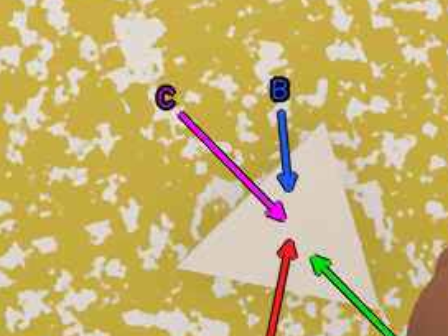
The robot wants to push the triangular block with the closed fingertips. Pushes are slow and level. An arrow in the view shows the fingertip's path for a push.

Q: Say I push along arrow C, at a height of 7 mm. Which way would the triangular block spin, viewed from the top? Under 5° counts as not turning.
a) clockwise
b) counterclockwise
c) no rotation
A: c
